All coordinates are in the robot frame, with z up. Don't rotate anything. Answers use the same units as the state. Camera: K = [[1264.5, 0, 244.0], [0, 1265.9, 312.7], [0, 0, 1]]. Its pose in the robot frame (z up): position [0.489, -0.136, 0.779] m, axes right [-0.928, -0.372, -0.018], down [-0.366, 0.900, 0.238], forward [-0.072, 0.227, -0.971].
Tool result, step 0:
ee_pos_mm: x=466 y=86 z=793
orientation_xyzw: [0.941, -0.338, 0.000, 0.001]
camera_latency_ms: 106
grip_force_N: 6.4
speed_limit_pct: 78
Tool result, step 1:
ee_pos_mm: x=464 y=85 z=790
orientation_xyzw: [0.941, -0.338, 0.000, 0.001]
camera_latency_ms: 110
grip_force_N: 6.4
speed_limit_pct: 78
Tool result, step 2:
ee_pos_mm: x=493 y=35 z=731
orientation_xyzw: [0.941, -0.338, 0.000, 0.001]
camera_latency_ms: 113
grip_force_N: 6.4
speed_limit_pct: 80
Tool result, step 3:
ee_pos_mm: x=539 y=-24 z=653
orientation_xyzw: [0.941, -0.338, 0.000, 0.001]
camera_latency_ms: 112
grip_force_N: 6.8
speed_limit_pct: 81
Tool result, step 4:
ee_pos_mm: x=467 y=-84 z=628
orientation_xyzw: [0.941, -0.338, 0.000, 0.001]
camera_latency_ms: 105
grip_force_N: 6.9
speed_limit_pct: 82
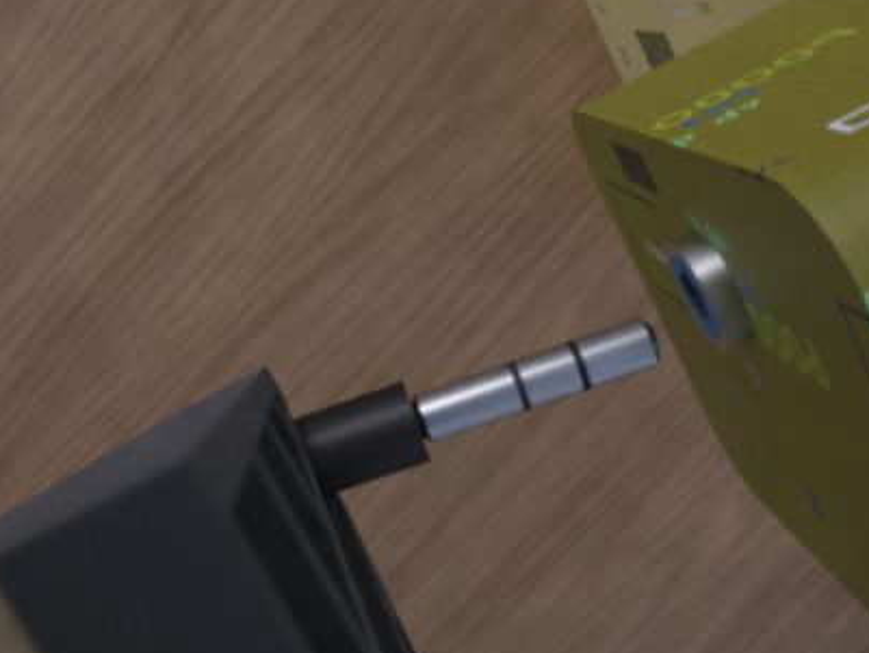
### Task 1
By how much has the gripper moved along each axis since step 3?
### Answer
x=-72 y=-60 z=-25

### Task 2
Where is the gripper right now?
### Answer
x=467 y=-84 z=628

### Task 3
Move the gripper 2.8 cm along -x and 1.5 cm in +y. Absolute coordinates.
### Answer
x=439 y=-69 z=628
